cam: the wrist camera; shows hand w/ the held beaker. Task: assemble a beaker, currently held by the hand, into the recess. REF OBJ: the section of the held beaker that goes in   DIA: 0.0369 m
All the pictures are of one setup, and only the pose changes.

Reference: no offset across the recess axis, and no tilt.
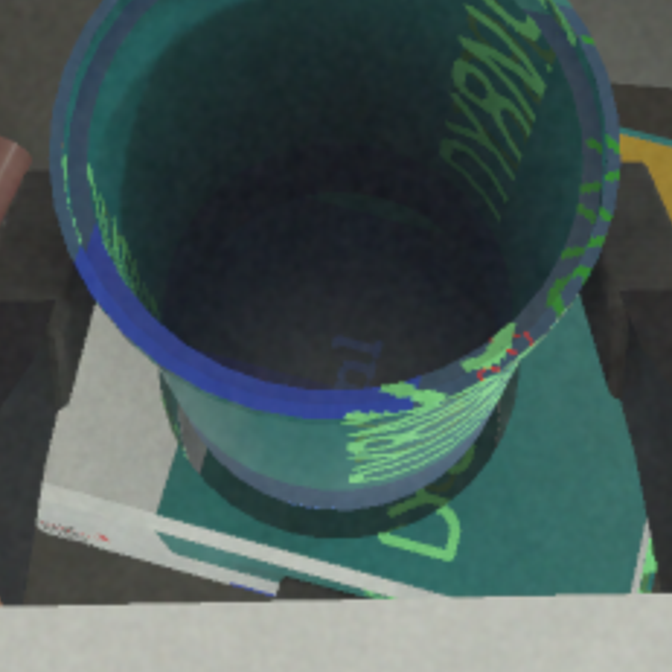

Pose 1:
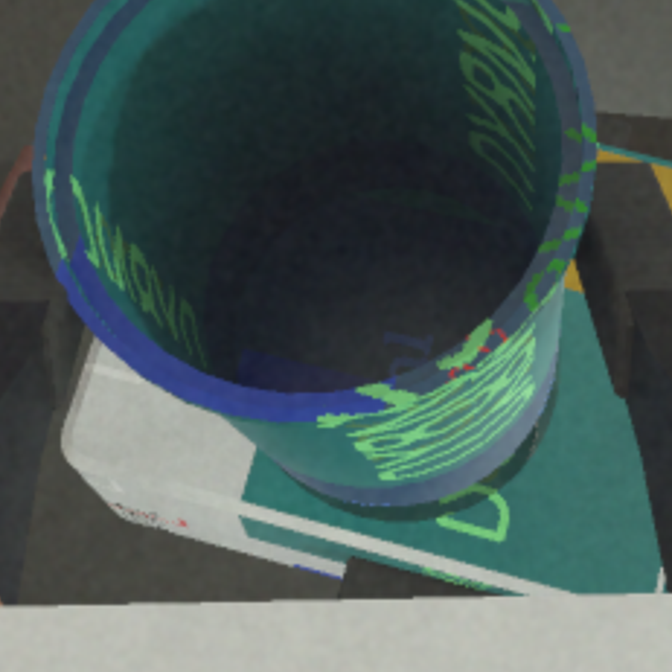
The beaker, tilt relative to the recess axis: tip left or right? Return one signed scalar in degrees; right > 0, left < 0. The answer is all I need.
7
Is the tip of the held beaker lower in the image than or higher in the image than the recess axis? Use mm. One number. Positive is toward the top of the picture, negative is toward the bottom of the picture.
-4.7
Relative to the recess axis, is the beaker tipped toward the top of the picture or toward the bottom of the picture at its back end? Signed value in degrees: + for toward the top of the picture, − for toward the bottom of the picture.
0
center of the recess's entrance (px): [400, 361]
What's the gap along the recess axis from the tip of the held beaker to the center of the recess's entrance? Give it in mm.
Hard to tell when looking along the axis: about 18 to 39 mm. A look from the side would help.

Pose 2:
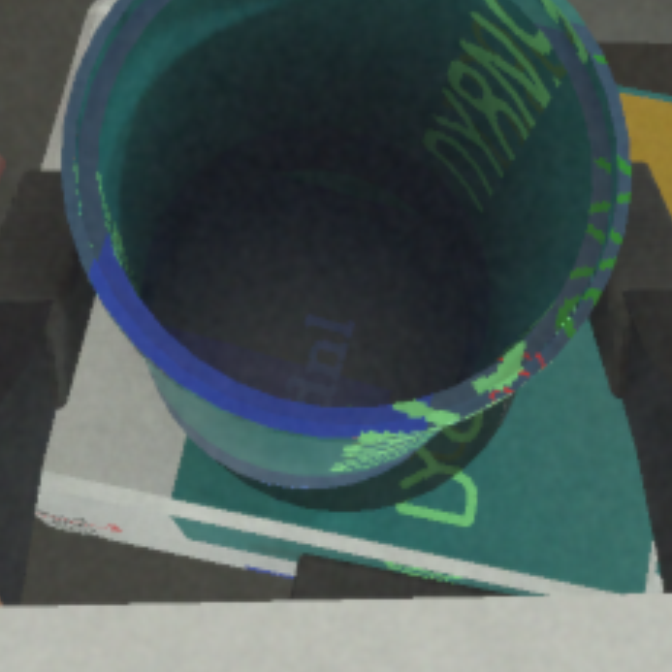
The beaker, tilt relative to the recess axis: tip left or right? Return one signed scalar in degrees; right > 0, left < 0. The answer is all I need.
-4
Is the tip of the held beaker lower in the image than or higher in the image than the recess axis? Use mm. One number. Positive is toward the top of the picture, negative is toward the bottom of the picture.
-0.3
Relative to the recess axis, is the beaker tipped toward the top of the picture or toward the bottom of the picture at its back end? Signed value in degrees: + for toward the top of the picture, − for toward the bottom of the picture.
-3
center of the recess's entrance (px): [344, 329]
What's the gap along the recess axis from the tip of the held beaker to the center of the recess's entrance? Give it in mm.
Hard to tell when looking along the axis: about 0 to 13 mm. A look from the side would help.

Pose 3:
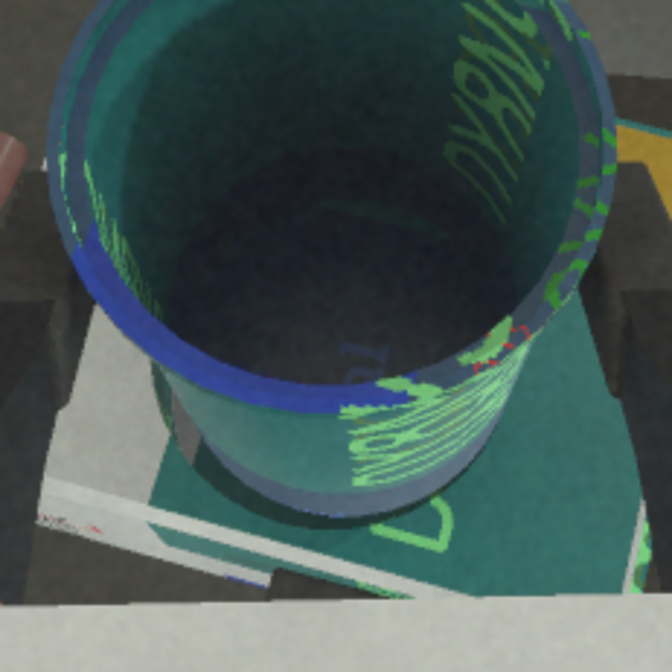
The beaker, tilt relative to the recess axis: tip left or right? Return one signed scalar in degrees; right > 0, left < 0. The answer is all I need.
1
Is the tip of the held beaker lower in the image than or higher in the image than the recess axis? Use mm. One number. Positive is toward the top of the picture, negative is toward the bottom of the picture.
-1.6
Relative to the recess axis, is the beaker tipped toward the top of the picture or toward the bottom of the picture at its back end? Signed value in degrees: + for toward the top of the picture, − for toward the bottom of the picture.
1
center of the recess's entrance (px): [331, 347]
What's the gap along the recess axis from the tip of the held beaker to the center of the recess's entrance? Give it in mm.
Hard to tell when looking along the axis: about 0 to 14 mm. A look from the side would help.

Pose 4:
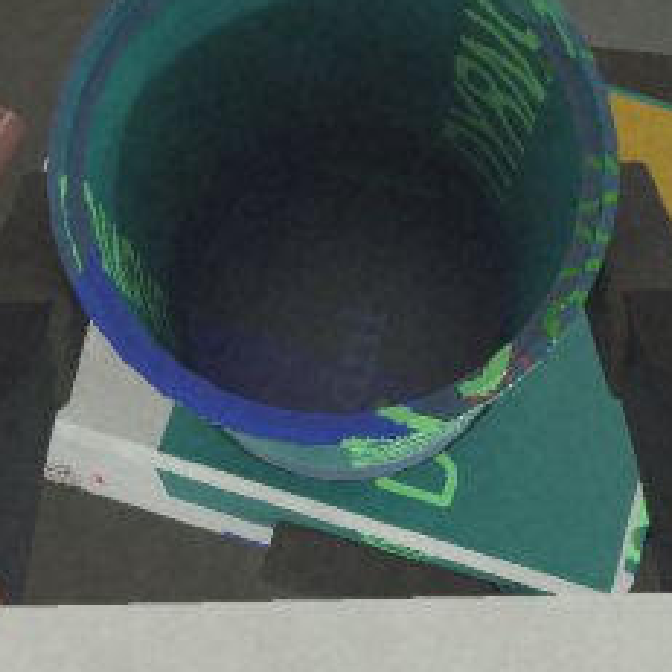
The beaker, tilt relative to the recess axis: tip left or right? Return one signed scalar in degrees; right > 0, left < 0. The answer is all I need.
2
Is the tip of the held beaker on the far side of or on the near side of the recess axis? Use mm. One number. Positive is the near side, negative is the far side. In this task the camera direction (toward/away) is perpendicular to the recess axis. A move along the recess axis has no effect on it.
3.0
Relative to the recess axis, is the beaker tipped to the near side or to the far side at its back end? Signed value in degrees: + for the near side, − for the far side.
5
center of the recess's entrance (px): [343, 303]
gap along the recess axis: 6.2 mm
